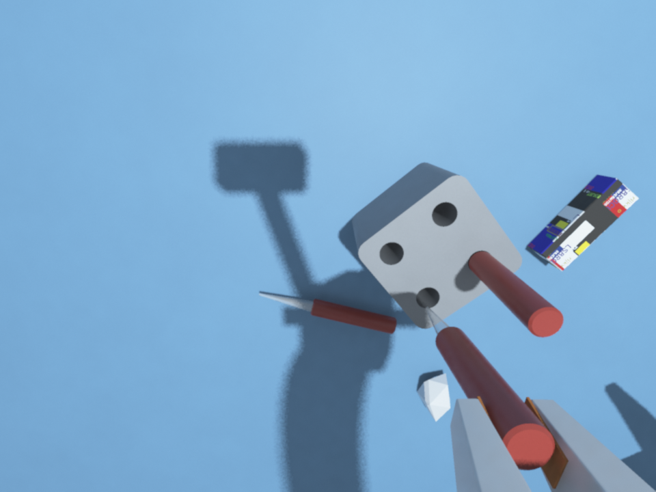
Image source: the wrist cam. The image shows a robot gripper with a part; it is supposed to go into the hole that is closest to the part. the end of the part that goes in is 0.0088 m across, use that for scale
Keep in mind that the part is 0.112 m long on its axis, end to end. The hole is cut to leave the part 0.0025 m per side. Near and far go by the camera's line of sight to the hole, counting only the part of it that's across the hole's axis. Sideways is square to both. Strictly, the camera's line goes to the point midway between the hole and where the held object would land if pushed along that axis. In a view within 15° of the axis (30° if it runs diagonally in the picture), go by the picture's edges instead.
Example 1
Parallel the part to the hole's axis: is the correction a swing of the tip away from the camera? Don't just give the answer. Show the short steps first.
If it were straight, the part would be seen about 31° from end-on
It's seen about 23° from end-on
Its back end leans 31 - 23 = 8° towards the camera, so its tip points away from the camera
Answer: No
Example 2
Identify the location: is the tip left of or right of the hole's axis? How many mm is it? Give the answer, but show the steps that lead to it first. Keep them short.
Tip at [427, 308], hole at [427, 298]
Gap along the axis ≈ 13.0 mm
Pushed straight in, it lands at [421, 297]
Its miss has a component of 5.3 px left
Scale that way ≈ 1.72 px/mm
Offset = 5.3 / 1.72 = 3.1 mm
Answer: 3.1 mm left
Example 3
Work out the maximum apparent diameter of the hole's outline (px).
24
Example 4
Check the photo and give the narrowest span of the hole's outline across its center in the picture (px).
21
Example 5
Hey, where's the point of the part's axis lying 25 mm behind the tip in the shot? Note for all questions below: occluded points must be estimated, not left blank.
[439, 324]
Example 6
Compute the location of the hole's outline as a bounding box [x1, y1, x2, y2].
[416, 287, 439, 308]
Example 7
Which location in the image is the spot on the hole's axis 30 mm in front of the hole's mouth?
[442, 324]
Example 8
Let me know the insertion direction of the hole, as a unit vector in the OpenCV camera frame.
[0.03, -0.32, 0.95]
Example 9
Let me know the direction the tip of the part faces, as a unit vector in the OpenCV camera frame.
[0.05, -0.16, 0.99]
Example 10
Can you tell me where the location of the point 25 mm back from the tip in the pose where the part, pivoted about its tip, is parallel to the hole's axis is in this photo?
[439, 332]
